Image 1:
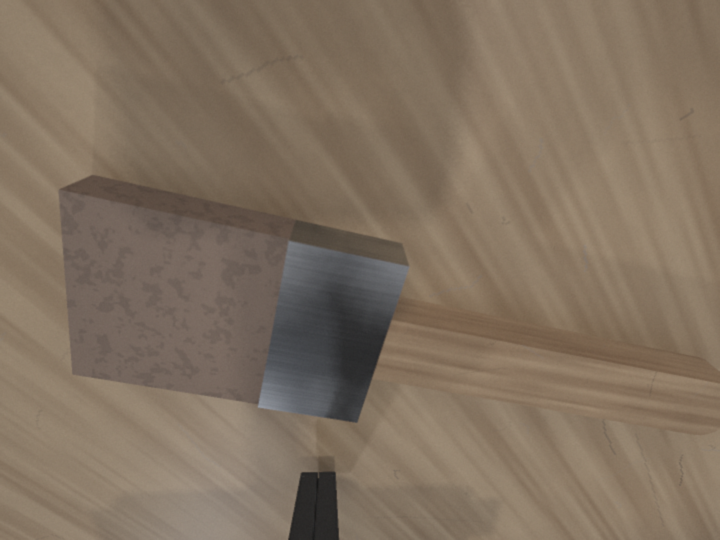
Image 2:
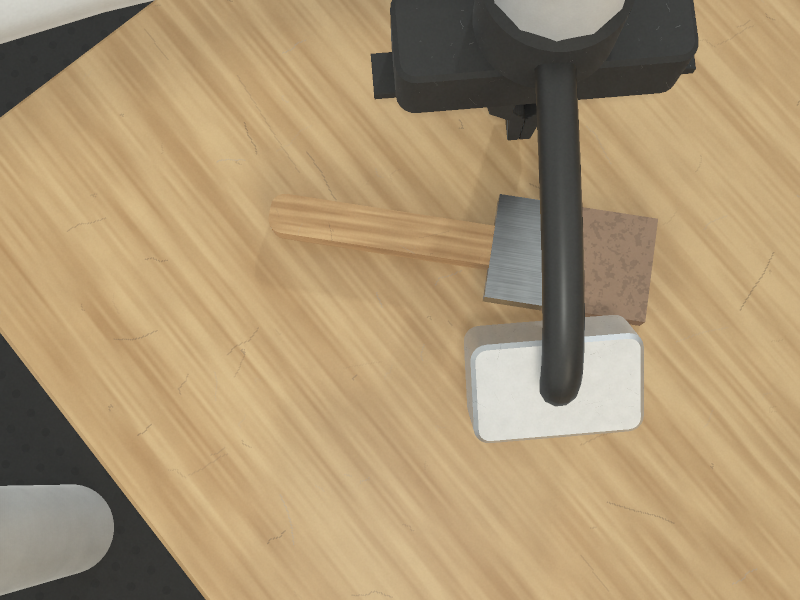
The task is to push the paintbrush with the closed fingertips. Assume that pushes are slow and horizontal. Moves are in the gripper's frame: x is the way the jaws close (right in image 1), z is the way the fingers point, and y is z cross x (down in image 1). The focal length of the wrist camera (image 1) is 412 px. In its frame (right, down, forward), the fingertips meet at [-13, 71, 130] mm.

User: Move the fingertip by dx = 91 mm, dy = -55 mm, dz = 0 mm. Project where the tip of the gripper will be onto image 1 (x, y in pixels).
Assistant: [660, 348]

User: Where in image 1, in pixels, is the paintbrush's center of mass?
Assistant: [369, 334]

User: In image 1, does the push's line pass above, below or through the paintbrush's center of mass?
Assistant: Below it

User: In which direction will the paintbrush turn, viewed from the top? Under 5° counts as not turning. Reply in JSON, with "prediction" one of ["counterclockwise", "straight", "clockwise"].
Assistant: {"prediction": "counterclockwise"}
